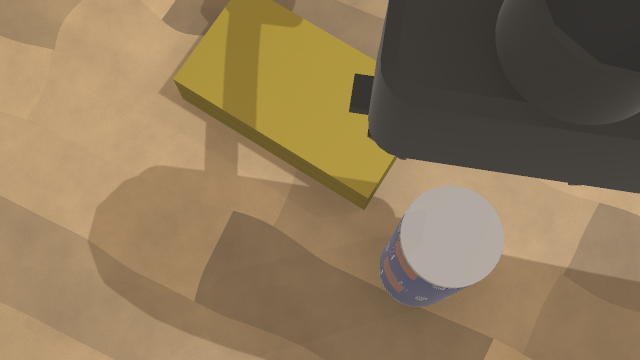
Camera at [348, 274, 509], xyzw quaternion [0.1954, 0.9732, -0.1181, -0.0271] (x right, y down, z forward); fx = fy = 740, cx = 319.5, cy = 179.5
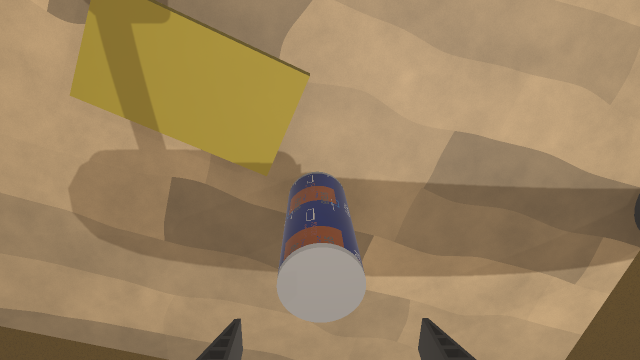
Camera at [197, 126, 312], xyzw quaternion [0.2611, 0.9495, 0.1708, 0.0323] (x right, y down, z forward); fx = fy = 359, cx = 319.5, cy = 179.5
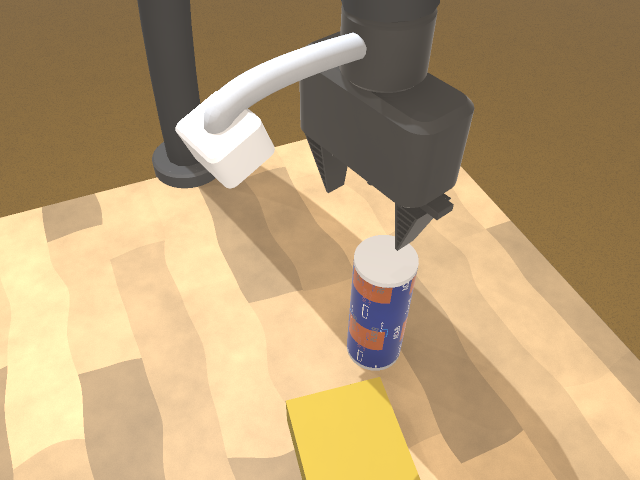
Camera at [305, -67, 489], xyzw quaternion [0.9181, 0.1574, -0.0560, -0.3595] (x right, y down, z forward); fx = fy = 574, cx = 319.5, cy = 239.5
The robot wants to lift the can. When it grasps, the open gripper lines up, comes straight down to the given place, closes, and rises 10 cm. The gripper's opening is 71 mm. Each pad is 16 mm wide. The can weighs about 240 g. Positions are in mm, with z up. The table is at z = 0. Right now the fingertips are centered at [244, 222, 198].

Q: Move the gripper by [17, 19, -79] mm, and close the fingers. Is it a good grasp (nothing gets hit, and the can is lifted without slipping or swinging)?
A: Yes
